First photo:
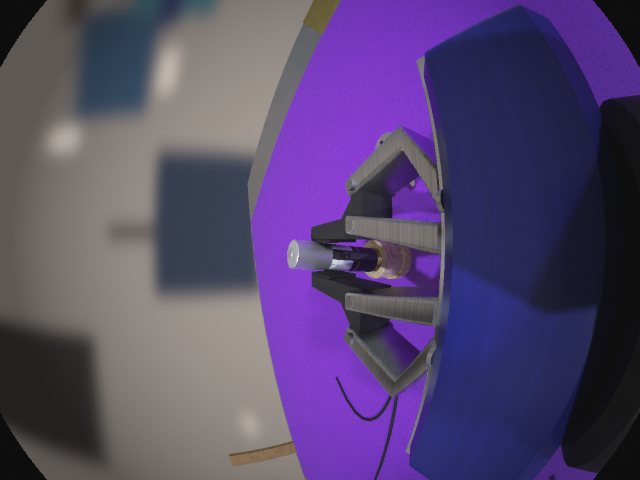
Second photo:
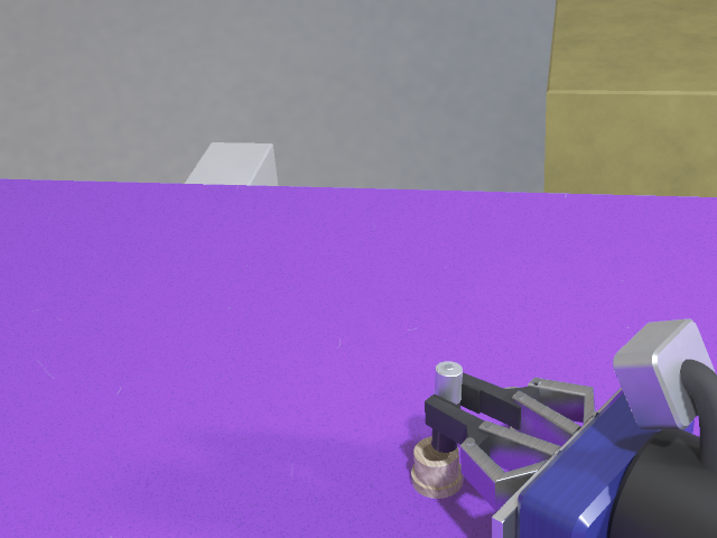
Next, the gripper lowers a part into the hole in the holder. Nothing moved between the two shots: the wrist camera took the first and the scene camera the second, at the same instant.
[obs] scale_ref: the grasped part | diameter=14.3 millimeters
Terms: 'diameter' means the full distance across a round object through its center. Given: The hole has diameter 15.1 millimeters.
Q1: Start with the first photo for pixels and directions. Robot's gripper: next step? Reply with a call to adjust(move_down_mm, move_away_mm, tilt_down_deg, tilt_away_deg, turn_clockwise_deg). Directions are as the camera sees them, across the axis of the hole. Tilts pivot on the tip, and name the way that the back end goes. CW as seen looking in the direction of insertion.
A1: adjust(-0.3, 5.7, 6, 2, 0)
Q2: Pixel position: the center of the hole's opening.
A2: x=372, y=259
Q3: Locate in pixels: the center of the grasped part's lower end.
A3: x=370, y=260
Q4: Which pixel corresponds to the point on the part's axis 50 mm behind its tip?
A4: x=291, y=254
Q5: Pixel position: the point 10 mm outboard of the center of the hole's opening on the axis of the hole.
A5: x=360, y=260
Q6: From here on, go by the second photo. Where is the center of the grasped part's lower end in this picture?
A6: x=444, y=445
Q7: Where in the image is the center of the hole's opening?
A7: x=436, y=450
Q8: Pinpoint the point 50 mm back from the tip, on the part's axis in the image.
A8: x=449, y=368
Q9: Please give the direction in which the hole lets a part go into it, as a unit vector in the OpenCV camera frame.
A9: [0.07, 0.84, 0.54]
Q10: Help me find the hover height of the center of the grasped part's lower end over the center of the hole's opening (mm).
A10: 7.0 mm
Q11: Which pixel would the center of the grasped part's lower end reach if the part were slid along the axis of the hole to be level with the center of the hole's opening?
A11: x=444, y=454
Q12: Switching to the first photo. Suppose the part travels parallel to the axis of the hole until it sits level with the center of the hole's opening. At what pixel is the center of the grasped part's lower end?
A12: x=378, y=259
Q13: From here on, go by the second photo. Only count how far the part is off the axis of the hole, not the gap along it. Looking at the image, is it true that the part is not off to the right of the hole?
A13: No
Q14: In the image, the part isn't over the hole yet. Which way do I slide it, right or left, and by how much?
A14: Left, 4.7 mm
